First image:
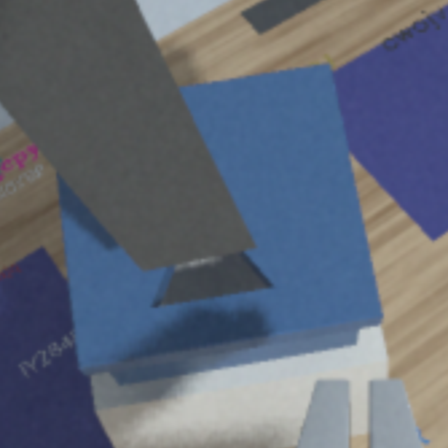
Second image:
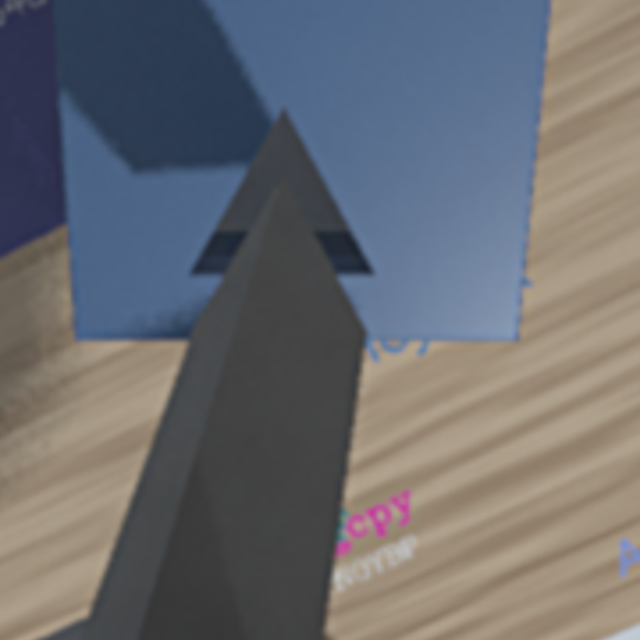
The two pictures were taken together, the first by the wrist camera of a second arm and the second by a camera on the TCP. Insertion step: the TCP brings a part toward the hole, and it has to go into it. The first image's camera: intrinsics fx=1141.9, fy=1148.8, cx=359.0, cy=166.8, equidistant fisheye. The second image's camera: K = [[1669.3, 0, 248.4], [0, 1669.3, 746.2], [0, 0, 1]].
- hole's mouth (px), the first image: (207, 263)
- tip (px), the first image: (194, 228)
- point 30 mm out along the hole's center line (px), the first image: (192, 208)
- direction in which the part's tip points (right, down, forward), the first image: [0.06, 0.36, 0.93]
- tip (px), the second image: (281, 279)
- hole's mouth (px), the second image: (282, 220)
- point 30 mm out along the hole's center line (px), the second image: (287, 309)
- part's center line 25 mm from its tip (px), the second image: (258, 364)
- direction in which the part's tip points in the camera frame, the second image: [0.11, -0.58, 0.81]
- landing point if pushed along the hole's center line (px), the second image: (278, 221)
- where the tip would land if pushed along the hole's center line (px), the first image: (204, 263)
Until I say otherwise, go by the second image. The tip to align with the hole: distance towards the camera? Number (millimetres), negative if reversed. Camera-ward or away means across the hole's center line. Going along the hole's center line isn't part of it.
0.0
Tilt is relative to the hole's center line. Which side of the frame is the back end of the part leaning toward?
Left
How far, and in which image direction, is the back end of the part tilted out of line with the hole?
6.3° to the left
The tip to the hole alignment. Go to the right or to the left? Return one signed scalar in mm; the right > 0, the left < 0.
0.5
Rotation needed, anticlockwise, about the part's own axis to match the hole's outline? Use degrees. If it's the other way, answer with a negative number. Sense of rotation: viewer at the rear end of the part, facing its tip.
0.0
